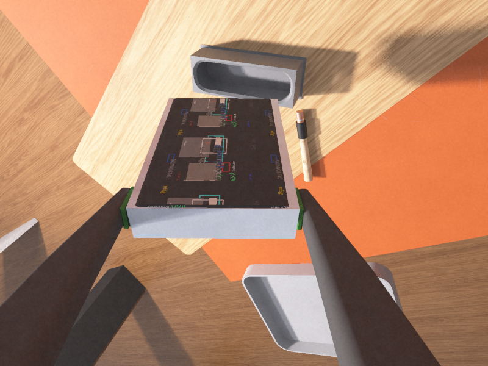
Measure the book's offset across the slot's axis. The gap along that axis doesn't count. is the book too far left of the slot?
no
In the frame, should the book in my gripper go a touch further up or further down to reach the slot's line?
up
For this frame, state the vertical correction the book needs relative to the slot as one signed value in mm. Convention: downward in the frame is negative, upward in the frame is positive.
+6.2 mm
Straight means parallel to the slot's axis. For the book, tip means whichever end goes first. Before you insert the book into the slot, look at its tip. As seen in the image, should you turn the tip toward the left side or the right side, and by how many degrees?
The right side, 20.6 degrees
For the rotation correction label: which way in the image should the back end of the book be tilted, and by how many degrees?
Left, 20.6°
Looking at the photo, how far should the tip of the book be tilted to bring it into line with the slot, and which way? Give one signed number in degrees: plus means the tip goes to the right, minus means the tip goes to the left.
20.6°
